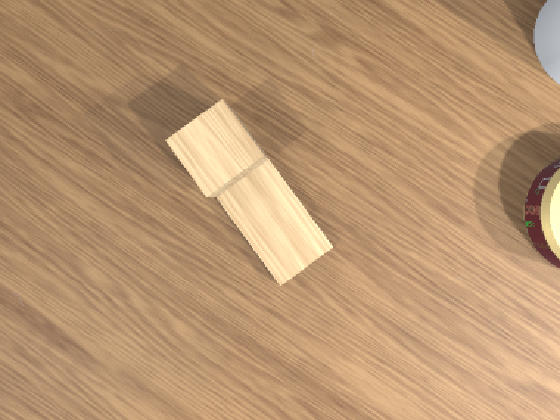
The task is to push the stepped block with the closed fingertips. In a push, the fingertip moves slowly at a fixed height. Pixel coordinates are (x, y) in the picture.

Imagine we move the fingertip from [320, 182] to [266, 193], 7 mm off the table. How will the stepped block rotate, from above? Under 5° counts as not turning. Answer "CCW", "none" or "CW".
CW
